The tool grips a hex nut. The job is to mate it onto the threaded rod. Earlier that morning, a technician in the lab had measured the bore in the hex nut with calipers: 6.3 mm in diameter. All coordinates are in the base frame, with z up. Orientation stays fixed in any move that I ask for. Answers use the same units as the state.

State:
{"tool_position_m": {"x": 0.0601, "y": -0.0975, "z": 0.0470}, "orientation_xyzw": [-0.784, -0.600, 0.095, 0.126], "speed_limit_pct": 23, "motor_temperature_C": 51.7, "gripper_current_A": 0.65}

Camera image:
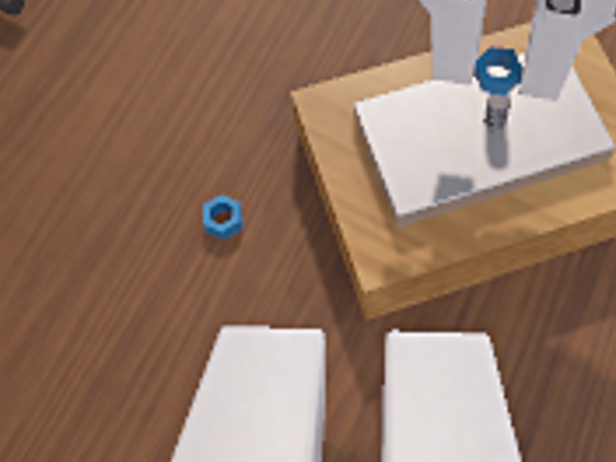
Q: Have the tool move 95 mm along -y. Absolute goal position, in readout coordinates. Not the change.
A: {"x": 0.0601, "y": -0.1925, "z": 0.0470}
